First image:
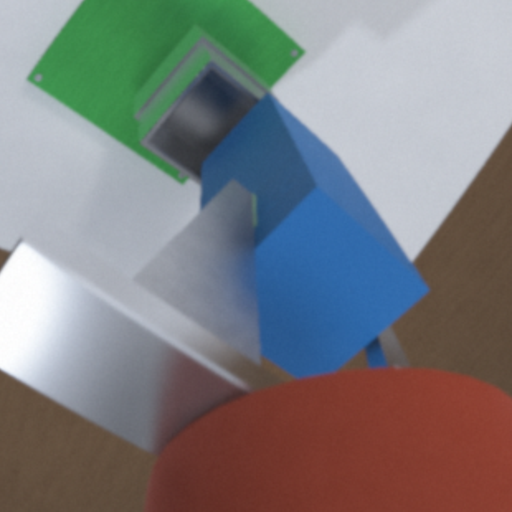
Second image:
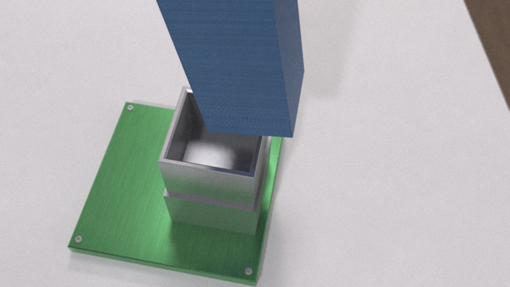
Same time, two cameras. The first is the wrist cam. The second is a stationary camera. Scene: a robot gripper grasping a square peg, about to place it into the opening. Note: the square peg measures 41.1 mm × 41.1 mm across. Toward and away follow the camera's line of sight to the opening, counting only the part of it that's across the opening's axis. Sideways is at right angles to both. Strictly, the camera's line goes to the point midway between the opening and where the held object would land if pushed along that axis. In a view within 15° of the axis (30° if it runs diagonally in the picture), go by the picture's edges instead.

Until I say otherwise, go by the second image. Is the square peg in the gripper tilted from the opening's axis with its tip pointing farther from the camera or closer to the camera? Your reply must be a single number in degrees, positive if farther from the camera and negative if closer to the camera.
-2.8
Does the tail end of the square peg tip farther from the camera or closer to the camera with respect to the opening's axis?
Farther
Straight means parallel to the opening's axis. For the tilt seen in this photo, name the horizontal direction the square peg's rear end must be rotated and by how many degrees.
Right, 9.4°
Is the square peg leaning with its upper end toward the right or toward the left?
Its upper end is leaning toward the left.
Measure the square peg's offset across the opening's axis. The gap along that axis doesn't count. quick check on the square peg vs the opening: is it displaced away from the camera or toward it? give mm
away from the camera, 5 mm
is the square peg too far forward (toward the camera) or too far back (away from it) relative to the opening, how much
too far back, 5 mm
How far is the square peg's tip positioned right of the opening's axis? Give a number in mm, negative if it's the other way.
21
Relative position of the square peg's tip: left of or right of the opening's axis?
Right
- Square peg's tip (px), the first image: (270, 158)
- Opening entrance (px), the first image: (216, 133)
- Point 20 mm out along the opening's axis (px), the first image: (222, 151)
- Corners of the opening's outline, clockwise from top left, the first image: (212, 69), (282, 127), (220, 192), (149, 142)
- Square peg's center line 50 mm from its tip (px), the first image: (285, 203)
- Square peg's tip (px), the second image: (257, 100)
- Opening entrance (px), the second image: (216, 129)
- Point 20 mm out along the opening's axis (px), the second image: (214, 106)
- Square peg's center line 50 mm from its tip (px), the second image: (240, 24)
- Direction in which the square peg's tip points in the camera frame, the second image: [0.15, 0.55, 0.82]
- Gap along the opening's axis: 17 mm
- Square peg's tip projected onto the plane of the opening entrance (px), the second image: (256, 120)
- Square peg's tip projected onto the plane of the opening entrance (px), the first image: (262, 143)
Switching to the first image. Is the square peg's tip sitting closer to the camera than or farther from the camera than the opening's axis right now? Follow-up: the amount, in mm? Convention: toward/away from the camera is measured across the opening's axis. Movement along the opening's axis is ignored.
Farther, 13 mm
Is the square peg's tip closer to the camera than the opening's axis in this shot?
No
